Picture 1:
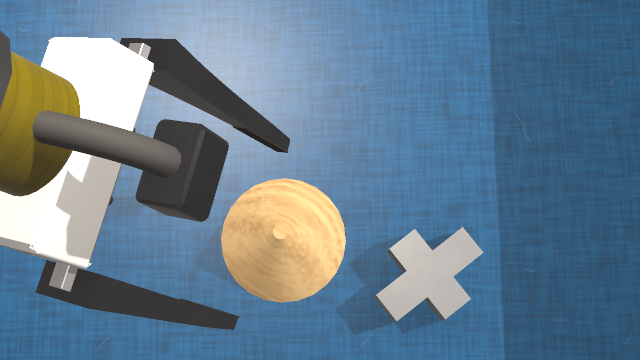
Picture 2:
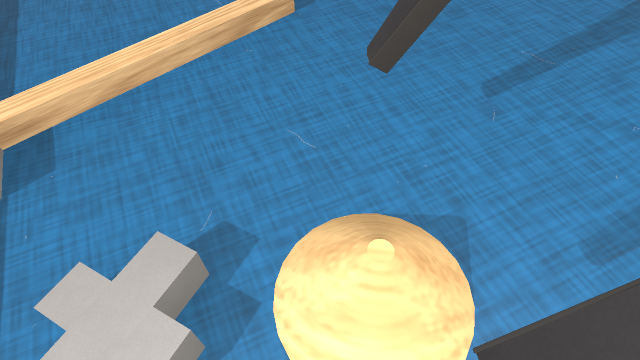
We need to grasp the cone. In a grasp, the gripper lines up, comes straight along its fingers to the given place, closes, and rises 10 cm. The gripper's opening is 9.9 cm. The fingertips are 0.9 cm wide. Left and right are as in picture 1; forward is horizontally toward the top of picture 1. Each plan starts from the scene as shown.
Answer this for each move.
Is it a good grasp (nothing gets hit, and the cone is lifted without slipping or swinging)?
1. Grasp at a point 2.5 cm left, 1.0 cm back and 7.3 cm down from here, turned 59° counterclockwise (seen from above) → No.
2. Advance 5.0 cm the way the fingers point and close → No.
